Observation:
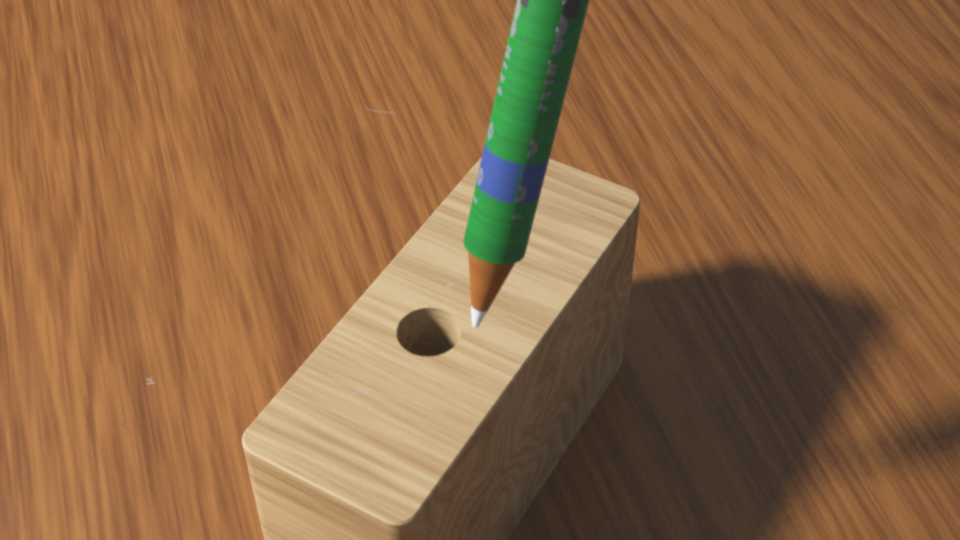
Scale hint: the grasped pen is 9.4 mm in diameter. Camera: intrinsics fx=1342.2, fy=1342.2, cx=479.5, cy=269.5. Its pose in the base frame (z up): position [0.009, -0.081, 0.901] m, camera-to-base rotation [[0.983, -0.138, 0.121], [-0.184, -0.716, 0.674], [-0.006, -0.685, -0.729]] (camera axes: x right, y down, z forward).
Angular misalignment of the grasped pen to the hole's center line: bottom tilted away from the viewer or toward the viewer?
Toward

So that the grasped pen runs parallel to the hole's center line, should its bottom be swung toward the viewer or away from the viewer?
Away

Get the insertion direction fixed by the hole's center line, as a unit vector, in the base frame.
[0.00, 0.00, -1.00]

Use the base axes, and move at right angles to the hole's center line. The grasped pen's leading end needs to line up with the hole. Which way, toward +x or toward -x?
-x

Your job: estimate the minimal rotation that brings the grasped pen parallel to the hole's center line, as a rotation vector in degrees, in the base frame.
[12, -14, 0]

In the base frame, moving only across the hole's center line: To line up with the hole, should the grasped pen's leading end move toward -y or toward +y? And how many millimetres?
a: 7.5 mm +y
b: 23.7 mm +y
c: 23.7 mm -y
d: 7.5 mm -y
a

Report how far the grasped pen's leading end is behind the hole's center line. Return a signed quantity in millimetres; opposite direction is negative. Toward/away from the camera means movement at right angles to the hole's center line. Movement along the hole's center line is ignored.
-6.5

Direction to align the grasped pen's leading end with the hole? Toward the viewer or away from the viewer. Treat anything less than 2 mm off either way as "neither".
Away

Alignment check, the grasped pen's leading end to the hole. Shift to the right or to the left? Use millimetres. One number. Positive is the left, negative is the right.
7.4

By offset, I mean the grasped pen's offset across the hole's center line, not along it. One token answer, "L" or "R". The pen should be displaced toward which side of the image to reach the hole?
L

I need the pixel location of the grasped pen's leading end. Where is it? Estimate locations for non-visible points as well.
[475, 325]

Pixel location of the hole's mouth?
[428, 331]

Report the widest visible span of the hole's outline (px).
64

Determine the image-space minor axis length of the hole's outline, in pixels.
49

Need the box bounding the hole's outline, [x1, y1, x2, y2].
[396, 307, 460, 356]

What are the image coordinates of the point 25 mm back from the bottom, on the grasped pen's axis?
[509, 184]

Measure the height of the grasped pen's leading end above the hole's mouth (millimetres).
8.6

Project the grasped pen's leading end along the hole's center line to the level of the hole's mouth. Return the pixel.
[476, 361]
